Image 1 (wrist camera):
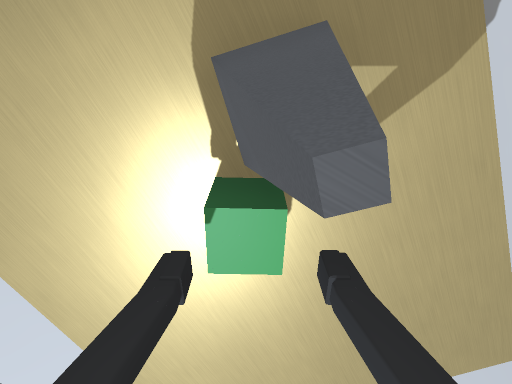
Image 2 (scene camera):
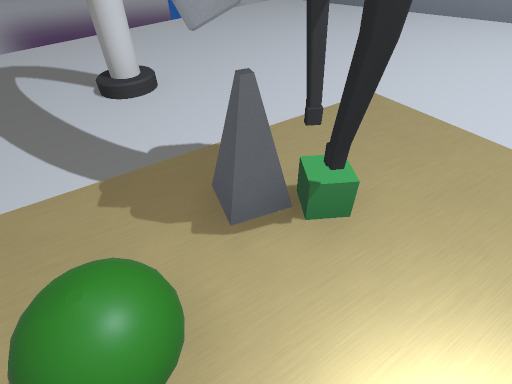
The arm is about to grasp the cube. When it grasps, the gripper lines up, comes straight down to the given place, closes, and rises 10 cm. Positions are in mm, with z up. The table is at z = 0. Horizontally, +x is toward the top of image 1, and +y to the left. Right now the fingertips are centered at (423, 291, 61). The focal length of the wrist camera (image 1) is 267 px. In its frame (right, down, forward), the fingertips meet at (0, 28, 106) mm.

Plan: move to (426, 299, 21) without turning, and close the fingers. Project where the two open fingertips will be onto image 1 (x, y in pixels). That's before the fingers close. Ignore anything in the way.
(192, 210) and (287, 210)

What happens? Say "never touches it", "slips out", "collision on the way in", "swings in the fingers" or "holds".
holds
